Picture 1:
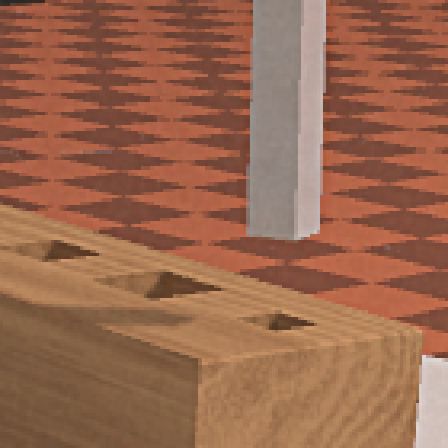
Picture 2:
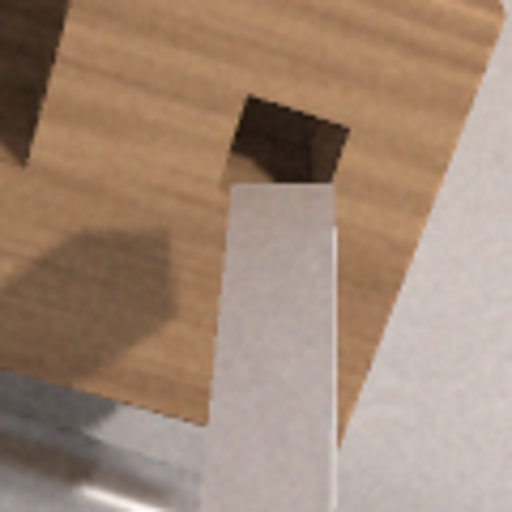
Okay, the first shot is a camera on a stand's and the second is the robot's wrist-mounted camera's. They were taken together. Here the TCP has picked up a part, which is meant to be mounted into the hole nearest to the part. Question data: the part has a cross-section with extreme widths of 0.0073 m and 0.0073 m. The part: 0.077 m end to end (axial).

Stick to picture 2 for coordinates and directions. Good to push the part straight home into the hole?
No. Swing the part's back end 2 deg right, pivoting on its leading end. Twist it 21 deg clockwise, as seen from its back end. Then push it straight in.
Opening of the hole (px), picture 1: [277, 321]
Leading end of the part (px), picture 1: [283, 235]
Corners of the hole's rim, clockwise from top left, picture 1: [234, 318], [279, 312], [320, 324], [275, 331]
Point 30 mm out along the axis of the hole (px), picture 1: [292, 106]
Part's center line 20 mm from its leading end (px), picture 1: [287, 90]
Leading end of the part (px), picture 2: [285, 228]
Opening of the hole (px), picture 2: [282, 159]
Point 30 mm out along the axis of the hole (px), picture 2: [290, 341]
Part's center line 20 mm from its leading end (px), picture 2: [278, 363]
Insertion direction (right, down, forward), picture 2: [-0.08, -0.60, 0.79]
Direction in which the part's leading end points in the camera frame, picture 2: [-0.04, -0.62, 0.79]
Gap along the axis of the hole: 12.2 mm
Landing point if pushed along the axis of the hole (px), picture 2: [283, 161]
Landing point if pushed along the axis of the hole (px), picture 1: [277, 321]
